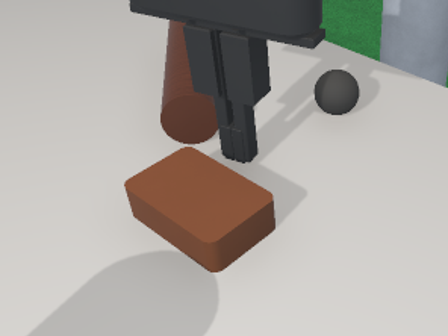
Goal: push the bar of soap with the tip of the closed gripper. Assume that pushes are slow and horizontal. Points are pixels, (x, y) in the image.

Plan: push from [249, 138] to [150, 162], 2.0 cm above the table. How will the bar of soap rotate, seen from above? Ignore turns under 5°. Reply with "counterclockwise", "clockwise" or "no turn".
counterclockwise
